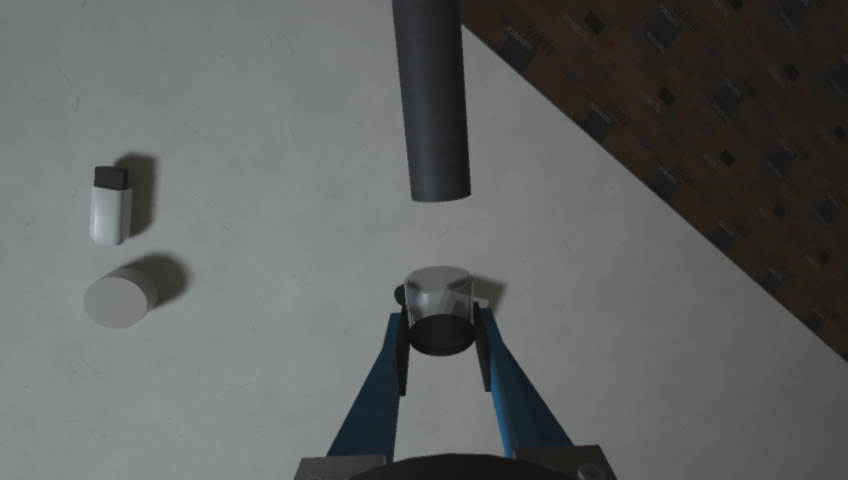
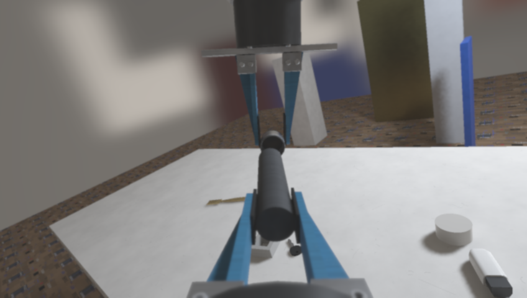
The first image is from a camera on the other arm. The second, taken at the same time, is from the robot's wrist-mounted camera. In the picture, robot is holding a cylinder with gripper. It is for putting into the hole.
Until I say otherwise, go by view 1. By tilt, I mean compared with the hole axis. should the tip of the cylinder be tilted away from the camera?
yes

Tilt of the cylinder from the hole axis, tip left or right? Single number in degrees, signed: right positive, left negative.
1

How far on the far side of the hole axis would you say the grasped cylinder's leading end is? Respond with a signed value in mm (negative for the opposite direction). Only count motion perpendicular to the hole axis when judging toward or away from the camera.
2.8

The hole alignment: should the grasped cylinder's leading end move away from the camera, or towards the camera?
Towards

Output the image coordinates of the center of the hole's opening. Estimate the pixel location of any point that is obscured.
[438, 278]

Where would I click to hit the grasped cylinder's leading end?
[441, 196]

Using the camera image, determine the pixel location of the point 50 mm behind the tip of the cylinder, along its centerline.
[428, 37]

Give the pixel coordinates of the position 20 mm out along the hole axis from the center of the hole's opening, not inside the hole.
[435, 225]

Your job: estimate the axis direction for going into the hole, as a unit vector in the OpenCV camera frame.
[0.07, 0.95, 0.31]

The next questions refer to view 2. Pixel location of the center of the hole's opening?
[272, 147]

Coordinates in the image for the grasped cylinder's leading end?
[270, 159]

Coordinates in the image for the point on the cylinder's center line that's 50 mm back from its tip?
[272, 183]

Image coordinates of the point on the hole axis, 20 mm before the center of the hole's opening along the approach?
[272, 153]

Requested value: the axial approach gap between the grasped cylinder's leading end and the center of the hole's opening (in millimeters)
29.5 mm

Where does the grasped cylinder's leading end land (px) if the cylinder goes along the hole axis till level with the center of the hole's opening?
[270, 150]

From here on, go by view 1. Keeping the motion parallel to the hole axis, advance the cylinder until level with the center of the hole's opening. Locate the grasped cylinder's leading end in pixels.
[445, 274]

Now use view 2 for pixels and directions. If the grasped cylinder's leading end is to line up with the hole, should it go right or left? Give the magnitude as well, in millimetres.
Right, 2.6 mm

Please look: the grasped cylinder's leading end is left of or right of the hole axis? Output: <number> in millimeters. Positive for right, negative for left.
-2.6
